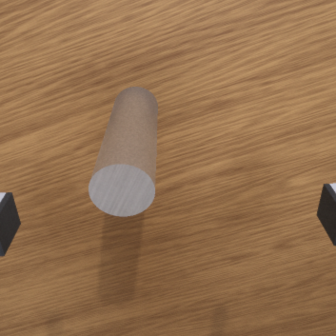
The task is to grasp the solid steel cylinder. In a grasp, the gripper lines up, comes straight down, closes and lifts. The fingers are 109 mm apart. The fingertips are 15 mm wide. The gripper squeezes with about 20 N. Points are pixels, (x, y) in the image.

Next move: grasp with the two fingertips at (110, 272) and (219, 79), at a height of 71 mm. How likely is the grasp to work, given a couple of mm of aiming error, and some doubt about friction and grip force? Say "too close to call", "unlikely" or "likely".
too close to call
